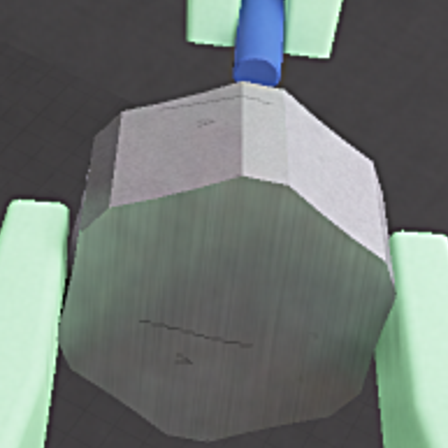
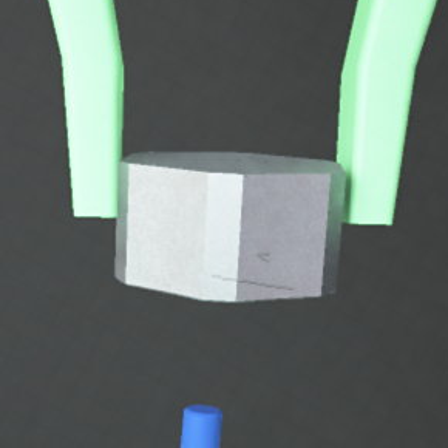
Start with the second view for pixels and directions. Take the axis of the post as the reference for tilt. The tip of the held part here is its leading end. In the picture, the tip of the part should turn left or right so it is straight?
left
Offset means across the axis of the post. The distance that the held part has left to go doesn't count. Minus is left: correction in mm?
-1.6 mm
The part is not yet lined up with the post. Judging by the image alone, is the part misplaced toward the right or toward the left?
Toward the right
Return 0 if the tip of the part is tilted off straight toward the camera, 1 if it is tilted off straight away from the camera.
1
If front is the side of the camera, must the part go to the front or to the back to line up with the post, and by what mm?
To the front, 4.7 mm.
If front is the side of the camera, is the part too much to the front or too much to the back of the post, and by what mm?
Too much to the back, 4.7 mm.
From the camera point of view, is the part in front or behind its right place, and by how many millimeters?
Behind, 4.7 mm
